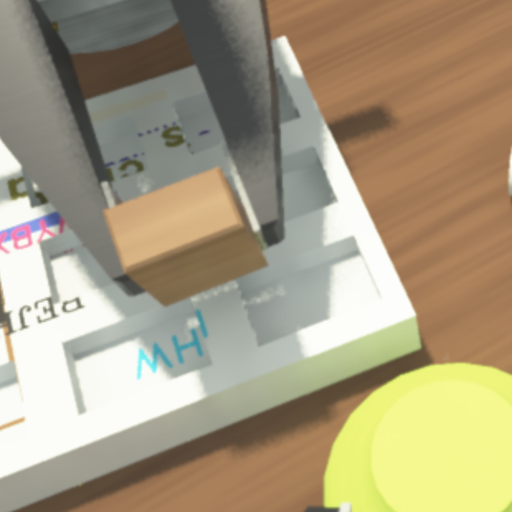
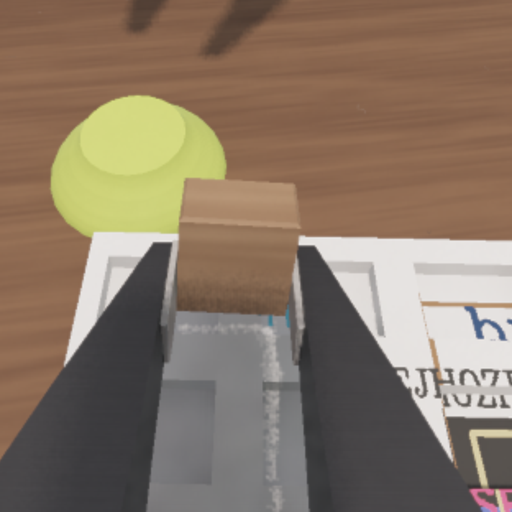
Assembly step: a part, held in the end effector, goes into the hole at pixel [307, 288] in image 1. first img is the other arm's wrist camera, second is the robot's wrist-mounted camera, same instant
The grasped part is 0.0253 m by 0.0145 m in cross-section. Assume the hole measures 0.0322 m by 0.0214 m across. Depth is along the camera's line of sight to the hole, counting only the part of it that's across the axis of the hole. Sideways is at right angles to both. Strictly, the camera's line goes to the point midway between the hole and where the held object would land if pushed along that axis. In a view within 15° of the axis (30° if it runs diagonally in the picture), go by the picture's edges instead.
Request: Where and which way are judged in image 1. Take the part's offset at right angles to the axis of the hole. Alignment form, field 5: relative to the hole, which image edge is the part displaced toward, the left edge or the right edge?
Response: Left edge
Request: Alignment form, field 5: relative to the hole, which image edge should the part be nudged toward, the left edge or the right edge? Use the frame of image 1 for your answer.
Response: Right edge
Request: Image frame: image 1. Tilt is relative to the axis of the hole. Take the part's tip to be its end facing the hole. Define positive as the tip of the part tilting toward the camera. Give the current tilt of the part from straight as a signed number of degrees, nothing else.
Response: -16
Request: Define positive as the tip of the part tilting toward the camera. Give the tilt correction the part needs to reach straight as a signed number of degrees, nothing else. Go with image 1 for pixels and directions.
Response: 16
